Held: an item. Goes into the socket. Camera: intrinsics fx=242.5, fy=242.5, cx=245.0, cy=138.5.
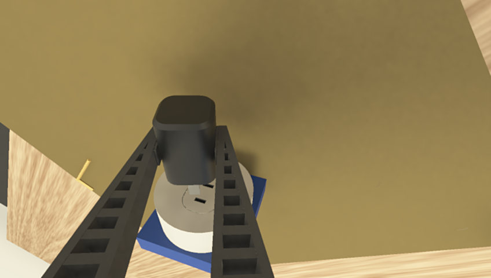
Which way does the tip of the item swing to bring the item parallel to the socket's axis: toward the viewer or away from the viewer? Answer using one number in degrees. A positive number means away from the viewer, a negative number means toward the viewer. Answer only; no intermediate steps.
0
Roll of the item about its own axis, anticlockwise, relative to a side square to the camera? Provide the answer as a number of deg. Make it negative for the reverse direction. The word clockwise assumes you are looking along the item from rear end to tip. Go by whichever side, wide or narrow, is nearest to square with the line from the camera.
-12
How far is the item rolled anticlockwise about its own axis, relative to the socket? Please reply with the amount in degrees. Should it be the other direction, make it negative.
20
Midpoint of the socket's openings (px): [204, 192]
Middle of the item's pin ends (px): [196, 185]
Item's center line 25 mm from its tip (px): [192, 157]
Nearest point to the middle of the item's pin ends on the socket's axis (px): [203, 184]
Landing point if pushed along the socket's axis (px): [197, 193]
